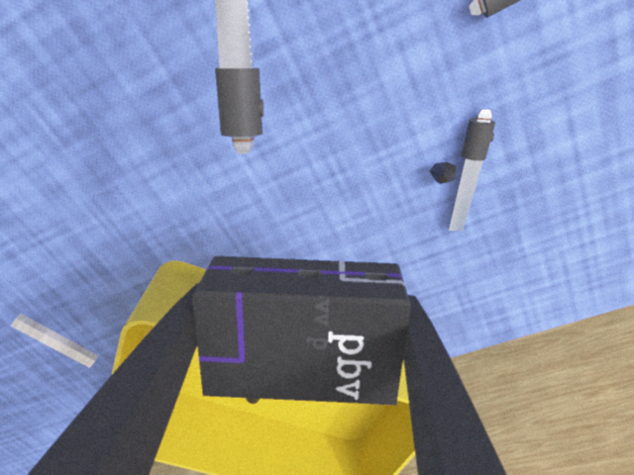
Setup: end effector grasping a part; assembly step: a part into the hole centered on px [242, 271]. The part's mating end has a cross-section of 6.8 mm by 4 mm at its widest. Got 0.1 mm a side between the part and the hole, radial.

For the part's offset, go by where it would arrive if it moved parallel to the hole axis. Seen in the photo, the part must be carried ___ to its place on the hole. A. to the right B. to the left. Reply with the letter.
B

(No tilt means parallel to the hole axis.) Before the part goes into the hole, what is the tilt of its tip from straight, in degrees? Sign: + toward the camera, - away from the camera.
+2°

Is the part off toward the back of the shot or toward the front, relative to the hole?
Toward the back

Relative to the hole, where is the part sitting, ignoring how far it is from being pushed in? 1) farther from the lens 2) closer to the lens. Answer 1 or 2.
1

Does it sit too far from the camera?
Yes.
